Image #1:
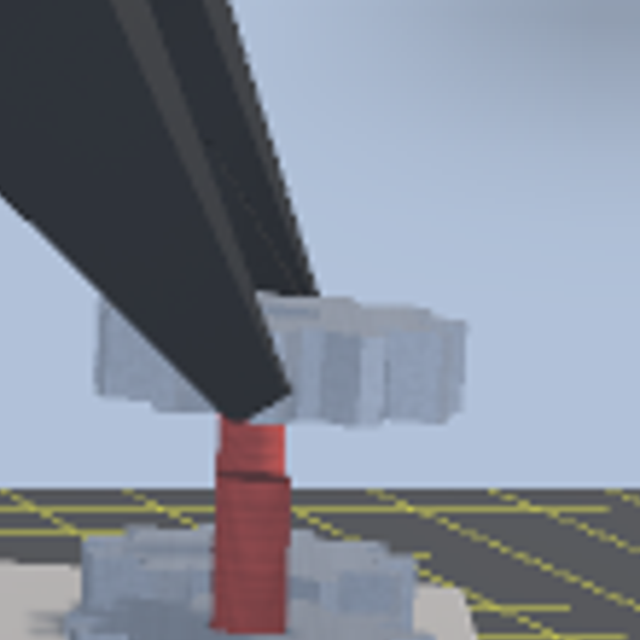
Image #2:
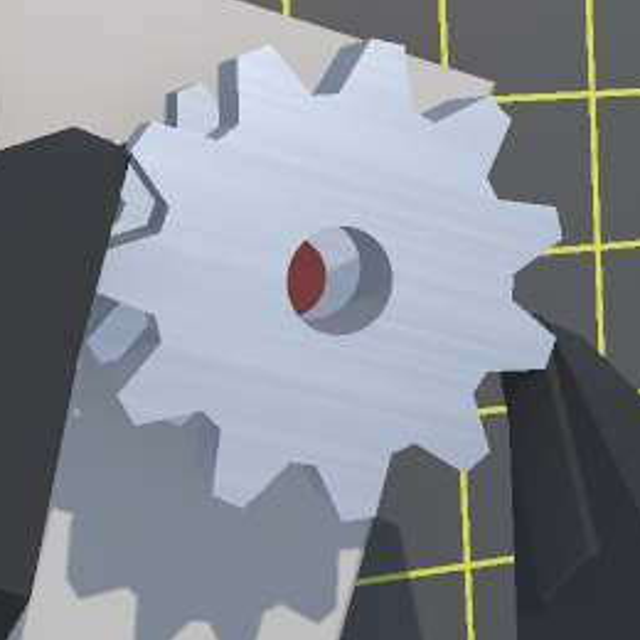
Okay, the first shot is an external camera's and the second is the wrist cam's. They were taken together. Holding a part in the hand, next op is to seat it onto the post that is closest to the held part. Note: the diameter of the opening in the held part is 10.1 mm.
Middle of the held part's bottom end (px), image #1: (275, 399)
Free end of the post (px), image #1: (253, 476)
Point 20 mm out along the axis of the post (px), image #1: (259, 313)
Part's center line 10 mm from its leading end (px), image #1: (279, 318)
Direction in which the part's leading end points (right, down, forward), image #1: [-0.05, 1.00, 0.05]
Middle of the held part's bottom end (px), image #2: (311, 268)
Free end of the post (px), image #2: (285, 277)
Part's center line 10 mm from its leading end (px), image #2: (337, 279)
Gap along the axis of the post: 9.5 mm
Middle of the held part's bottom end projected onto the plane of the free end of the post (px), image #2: (291, 258)
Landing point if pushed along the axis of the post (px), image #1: (272, 477)
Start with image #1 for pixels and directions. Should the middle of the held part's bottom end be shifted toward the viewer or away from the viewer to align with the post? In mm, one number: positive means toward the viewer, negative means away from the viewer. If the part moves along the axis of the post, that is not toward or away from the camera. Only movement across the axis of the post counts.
0.0
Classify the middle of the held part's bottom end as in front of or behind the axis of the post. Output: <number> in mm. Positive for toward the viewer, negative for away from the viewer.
0.0
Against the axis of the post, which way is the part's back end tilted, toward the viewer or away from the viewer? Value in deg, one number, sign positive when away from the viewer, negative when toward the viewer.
0
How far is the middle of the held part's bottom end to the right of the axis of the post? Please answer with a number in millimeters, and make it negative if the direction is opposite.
2.2
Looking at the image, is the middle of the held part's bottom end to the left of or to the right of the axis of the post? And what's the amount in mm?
Right, 2.2 mm
